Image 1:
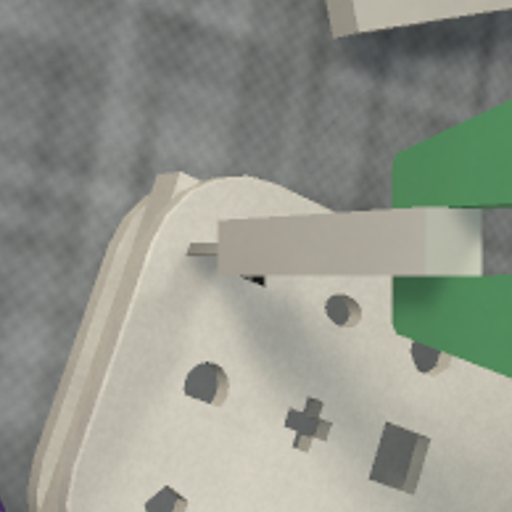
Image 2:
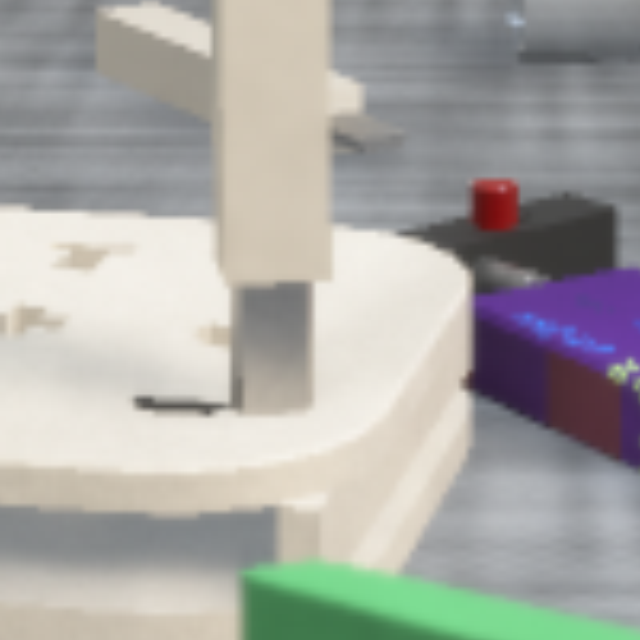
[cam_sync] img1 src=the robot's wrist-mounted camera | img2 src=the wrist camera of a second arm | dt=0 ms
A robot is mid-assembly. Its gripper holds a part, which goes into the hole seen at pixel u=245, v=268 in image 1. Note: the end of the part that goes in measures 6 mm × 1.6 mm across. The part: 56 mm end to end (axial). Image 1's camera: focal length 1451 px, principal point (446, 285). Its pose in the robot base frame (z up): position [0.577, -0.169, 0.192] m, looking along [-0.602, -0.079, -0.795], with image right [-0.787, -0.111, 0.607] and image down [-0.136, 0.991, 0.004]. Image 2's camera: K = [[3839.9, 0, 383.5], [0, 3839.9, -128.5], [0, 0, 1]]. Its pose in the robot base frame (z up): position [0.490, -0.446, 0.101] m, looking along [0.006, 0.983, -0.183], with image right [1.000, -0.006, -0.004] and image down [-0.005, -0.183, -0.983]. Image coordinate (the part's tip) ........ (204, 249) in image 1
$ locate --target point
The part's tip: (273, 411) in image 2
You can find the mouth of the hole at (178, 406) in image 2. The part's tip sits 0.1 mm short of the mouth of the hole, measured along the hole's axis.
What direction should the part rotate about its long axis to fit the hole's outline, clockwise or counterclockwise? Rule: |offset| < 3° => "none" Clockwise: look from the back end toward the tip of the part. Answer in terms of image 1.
clockwise

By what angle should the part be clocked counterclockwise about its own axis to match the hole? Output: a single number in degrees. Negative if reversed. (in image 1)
-20

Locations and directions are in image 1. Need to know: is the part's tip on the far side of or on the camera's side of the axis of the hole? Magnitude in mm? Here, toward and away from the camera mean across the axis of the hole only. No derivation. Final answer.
camera's side, 6.4 mm

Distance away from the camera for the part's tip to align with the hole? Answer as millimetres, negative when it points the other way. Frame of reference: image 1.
6.4

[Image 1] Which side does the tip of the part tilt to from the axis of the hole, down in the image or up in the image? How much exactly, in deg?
0°
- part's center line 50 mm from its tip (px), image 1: (421, 242)
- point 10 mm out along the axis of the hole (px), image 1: (282, 268)
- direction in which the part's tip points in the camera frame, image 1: [-0.61, 0.00, 0.79]
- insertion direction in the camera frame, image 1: [-0.61, 0.00, 0.79]
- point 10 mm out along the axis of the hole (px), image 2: (176, 271)
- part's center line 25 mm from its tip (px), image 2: (270, 67)
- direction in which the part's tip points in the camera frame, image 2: [0.00, 0.98, 0.18]
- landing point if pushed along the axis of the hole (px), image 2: (273, 413)
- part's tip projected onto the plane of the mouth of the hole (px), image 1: (204, 249)
